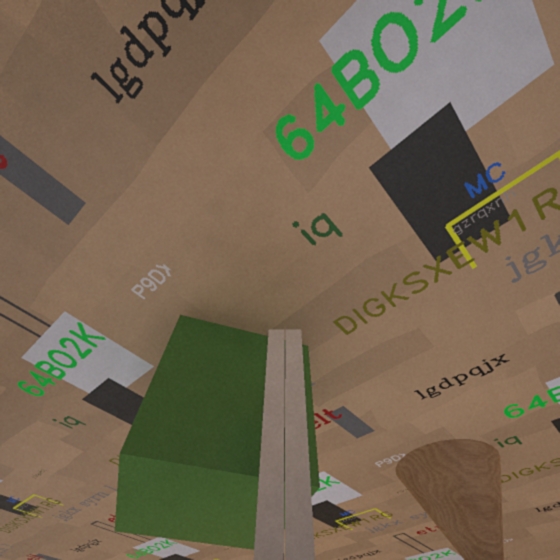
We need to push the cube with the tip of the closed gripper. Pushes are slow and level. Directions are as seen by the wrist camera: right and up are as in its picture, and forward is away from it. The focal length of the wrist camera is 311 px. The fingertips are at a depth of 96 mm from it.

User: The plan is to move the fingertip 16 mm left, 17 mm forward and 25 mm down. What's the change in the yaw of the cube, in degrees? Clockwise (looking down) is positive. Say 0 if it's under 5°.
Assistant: 0

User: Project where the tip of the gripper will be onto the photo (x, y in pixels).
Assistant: [240, 400]

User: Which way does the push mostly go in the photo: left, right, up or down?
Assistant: down

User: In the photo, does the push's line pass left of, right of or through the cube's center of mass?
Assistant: Through it

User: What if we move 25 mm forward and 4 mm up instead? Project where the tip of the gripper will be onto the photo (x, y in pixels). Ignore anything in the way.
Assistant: [284, 319]

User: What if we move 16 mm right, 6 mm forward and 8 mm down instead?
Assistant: [332, 362]
